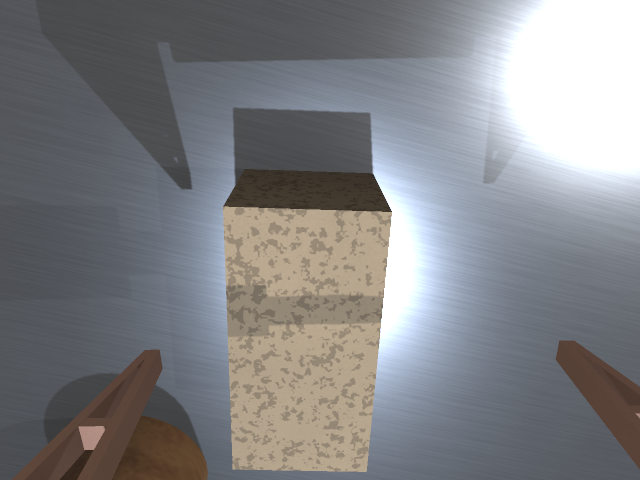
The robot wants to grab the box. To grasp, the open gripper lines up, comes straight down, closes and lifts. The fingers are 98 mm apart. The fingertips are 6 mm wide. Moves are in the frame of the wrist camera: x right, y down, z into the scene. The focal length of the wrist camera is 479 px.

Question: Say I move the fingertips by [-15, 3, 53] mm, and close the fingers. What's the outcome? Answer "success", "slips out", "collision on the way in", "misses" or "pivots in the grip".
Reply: success

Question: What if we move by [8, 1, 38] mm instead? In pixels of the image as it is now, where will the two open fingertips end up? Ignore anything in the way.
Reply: [225, 332] and [526, 325]

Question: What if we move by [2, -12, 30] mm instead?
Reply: [200, 297] and [517, 290]
